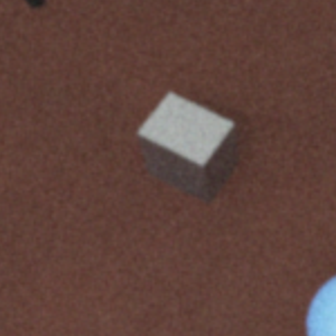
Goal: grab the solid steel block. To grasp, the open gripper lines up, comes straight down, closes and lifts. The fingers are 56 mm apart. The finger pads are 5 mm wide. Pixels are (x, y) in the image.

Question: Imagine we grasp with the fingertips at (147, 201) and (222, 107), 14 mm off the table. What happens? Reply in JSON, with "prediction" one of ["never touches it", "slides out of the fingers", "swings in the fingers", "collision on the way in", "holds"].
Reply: {"prediction": "holds"}
